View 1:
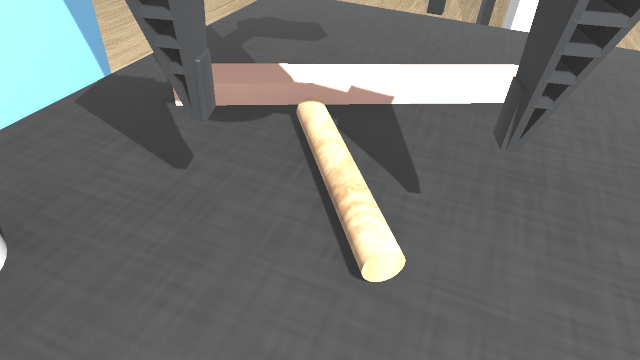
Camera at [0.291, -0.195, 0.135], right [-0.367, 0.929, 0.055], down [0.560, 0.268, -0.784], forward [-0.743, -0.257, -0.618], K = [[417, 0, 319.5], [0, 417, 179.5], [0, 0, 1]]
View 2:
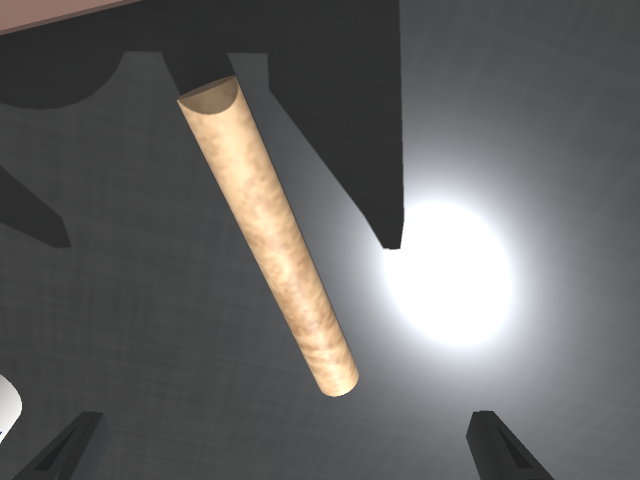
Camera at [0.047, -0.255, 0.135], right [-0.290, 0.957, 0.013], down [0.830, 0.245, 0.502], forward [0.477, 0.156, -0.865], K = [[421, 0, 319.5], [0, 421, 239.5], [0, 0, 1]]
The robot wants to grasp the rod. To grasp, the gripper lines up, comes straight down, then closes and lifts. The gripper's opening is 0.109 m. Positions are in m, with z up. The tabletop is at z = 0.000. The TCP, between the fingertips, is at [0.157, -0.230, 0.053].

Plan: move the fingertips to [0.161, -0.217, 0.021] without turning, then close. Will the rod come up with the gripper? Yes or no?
No

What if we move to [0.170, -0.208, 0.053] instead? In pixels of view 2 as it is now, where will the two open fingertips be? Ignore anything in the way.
[175, 461] and [509, 459]

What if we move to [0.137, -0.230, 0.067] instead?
[88, 424] and [523, 423]
